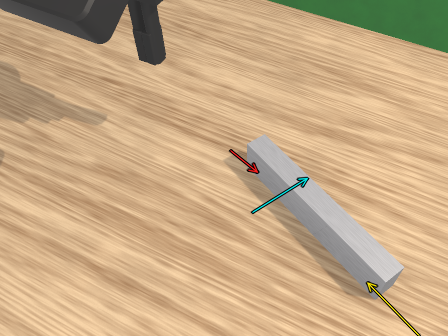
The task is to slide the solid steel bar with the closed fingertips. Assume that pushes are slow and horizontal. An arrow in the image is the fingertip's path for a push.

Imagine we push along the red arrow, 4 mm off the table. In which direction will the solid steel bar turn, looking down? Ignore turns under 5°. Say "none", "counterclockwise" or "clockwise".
none
